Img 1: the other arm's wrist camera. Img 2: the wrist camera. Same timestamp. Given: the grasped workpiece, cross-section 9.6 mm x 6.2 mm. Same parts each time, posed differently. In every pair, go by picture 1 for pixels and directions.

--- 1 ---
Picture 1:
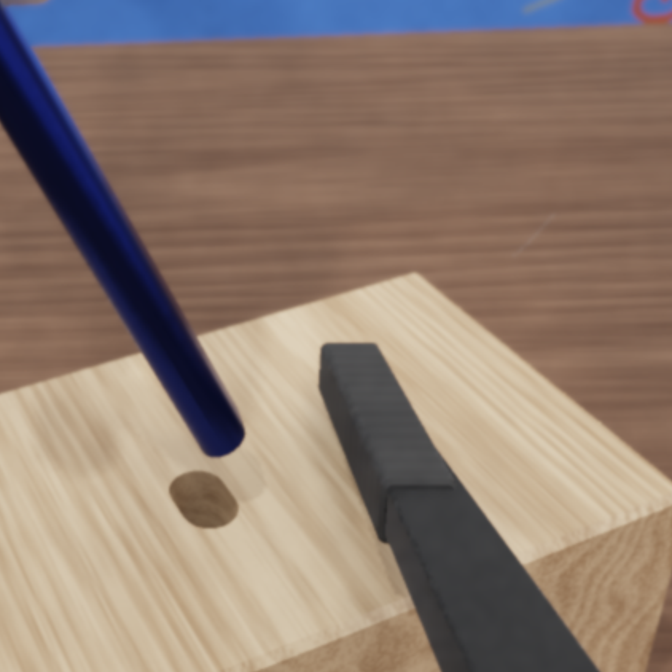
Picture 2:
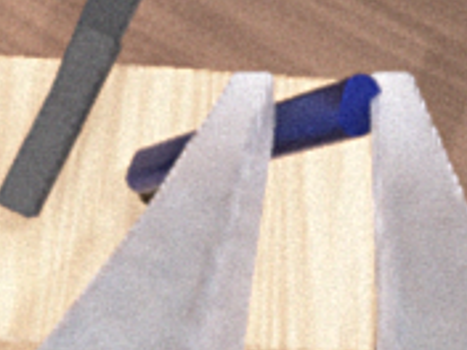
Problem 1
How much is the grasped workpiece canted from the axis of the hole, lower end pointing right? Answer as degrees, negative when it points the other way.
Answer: 22
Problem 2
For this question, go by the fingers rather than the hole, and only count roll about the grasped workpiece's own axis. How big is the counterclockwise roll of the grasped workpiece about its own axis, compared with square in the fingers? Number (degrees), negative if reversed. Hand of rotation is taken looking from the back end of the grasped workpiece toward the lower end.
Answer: -19
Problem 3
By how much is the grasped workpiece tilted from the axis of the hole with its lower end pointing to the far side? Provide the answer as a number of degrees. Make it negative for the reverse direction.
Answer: 6
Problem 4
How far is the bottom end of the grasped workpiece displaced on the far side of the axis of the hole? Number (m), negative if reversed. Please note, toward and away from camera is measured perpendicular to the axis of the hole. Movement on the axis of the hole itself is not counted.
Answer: 0.0012
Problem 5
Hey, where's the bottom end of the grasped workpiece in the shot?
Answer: (220, 430)
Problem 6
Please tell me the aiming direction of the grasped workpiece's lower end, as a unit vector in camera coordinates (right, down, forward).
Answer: [0.43, 0.74, 0.52]

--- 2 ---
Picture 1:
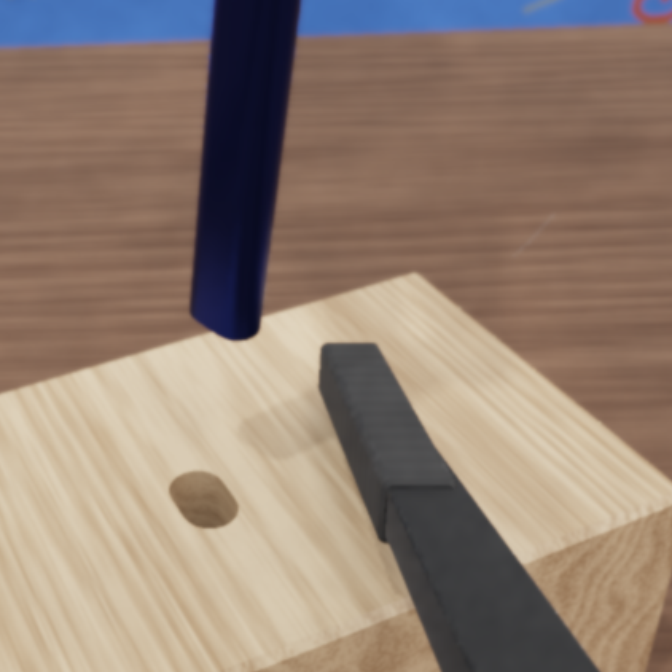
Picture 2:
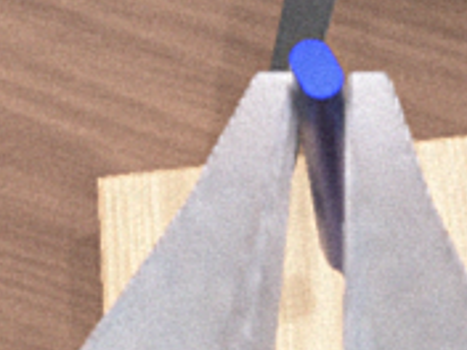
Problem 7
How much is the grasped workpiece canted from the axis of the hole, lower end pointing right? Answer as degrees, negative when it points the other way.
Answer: -5
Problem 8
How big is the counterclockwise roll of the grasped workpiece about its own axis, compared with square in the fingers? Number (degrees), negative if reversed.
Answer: 27
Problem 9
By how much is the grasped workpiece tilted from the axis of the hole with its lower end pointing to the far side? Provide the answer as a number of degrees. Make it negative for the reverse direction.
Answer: 5
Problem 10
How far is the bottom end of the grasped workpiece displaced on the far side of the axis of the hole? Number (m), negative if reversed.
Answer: 0.0042
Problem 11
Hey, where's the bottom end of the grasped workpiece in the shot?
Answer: (224, 319)
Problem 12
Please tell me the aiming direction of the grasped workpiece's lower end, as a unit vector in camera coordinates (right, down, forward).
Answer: [-0.02, 0.82, 0.57]

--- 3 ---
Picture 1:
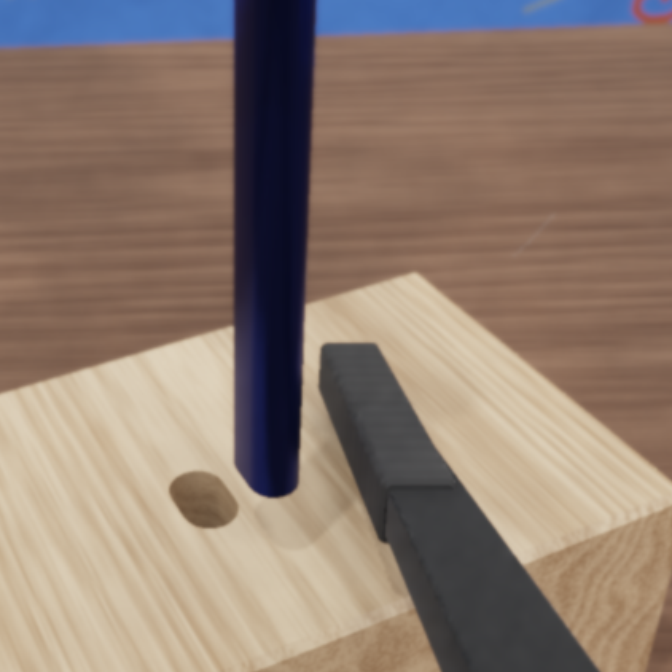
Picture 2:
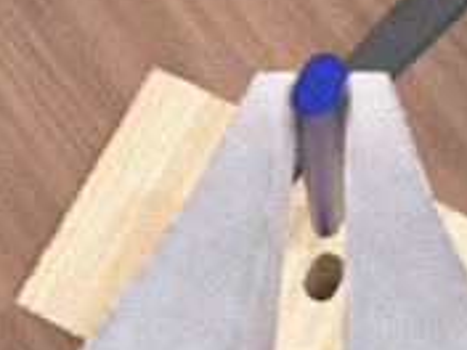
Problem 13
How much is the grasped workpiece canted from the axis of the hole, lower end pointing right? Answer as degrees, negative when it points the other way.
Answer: 0
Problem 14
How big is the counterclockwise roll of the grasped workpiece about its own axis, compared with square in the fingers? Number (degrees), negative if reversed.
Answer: -28
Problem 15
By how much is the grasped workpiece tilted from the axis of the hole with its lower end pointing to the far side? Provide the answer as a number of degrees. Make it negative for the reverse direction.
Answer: 0
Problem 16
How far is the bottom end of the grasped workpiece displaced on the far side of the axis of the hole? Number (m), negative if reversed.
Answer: -0.0073
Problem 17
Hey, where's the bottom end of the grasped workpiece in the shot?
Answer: (265, 472)
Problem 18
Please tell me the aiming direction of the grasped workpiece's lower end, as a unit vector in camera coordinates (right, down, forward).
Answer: [0.05, 0.87, 0.50]
